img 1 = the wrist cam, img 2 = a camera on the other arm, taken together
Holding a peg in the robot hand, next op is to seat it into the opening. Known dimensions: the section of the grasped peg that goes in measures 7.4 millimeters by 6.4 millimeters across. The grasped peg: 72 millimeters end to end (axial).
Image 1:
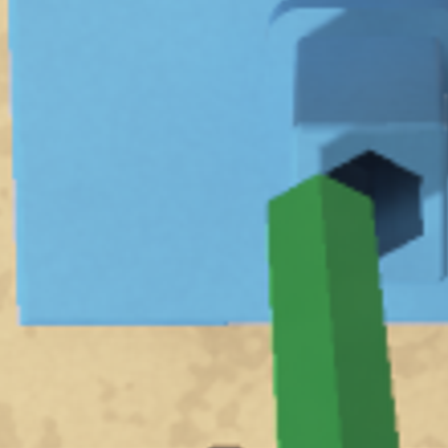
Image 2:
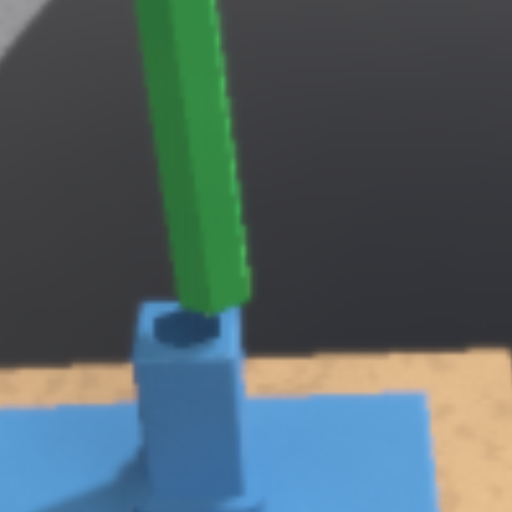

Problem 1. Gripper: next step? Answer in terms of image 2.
Swing the peg's tail end 2.1° right, pivoting on its tip. Shift the peg 3 mm left. Then guide it straight in.
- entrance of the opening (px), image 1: (369, 206)
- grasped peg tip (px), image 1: (319, 226)
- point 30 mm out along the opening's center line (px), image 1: (372, 412)
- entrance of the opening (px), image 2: (185, 327)
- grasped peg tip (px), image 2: (215, 297)
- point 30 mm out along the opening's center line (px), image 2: (155, 37)
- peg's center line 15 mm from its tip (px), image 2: (195, 154)
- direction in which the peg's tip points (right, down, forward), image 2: [0.09, 0.79, 0.61]
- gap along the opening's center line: 3 mm
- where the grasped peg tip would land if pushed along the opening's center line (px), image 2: (217, 326)
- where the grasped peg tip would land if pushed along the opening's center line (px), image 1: (319, 206)
